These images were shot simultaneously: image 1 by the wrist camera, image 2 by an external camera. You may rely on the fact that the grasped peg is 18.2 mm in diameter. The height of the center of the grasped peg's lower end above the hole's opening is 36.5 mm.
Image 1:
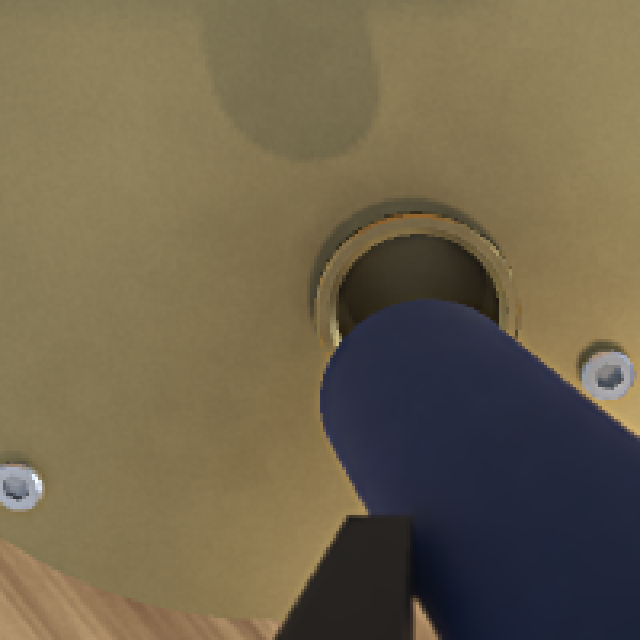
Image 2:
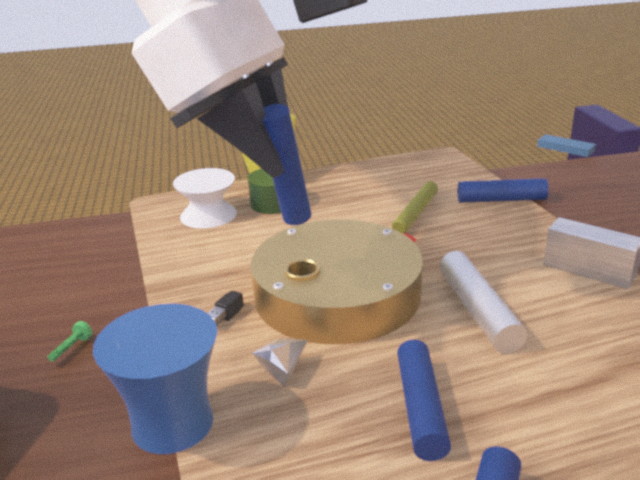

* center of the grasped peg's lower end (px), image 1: [424, 397]
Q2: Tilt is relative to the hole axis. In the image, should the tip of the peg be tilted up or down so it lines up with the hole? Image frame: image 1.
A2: down
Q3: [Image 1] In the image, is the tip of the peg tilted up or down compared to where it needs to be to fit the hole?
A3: up
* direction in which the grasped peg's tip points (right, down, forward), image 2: [0.16, 0.77, 0.62]
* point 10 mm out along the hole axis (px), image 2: [301, 253]
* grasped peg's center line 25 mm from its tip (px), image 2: [289, 183]
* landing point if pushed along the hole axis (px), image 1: [415, 325]
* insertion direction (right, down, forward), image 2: [0.04, 0.87, 0.48]
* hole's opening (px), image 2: [302, 267]
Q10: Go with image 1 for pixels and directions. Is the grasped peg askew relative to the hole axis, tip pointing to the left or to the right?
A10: left
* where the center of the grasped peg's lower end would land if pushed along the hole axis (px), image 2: [300, 266]
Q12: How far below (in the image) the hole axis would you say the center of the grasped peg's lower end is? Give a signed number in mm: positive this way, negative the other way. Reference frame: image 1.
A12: +1.4
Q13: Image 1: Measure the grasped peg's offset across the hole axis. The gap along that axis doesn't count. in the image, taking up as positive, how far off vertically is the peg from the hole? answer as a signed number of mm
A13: -1.4 mm
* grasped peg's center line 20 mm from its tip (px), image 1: [487, 473]
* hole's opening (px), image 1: [418, 313]
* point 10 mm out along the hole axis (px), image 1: [420, 329]
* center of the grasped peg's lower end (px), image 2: [297, 216]
